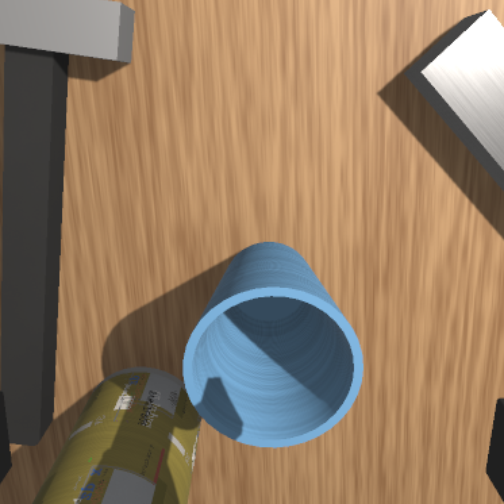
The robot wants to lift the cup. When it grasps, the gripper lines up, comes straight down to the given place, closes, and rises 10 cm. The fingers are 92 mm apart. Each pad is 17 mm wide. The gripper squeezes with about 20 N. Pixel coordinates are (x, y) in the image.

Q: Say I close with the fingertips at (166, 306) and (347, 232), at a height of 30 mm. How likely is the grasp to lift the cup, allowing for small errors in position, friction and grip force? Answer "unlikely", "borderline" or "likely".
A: borderline
